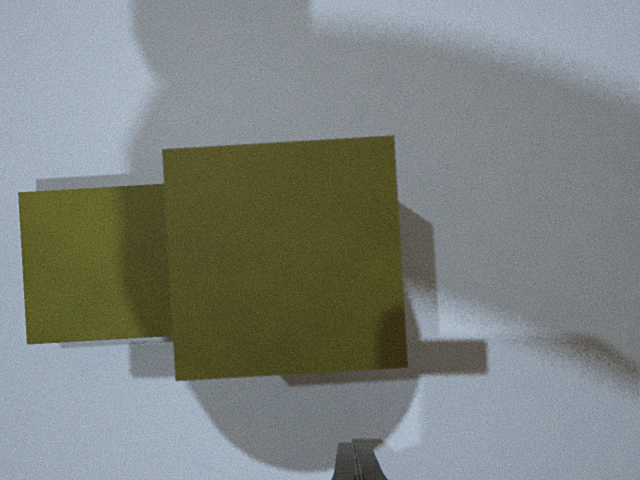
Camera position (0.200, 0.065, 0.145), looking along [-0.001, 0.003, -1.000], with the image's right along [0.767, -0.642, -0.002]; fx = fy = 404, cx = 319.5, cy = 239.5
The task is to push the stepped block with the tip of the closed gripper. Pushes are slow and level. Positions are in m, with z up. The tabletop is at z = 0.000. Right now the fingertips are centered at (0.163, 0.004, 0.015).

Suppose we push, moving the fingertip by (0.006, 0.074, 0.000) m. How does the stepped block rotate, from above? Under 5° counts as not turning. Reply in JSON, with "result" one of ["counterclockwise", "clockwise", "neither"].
{"result": "clockwise"}

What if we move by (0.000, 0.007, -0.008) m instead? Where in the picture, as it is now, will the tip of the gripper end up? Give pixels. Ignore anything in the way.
(338, 432)

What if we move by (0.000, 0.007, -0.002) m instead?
(340, 440)

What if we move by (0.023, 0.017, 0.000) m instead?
(374, 377)

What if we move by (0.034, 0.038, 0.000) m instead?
(359, 304)

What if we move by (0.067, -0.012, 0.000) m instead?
(539, 357)

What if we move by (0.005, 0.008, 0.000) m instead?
(350, 432)
